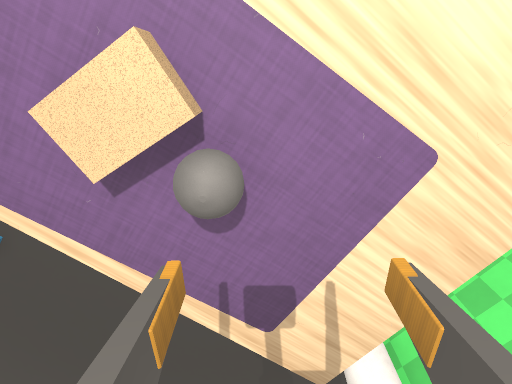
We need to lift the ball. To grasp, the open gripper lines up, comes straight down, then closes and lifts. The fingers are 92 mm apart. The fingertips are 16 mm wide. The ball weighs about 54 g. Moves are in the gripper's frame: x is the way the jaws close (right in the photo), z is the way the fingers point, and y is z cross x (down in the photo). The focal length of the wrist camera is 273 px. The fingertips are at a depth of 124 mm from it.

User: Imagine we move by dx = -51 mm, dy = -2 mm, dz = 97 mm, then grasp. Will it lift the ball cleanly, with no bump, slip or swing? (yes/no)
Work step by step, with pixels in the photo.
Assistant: Open fingertips: (149, 190) and (267, 188)
Their height above the table: 34 mm
Way in: clear.
The fingers overlap it by 22 mm from their tips.
Width at the pads: 53 mm
Once gripped, the pads press on it about 10° from head-on.
Weight: about 54 g
Center of mass: (209, 184), 2 mm horizontally from the middle of where it's gripped
The pads can hold that.
Answer: yes

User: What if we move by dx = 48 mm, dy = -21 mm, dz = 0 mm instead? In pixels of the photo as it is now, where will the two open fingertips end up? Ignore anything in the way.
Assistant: (290, 236) and (511, 233)
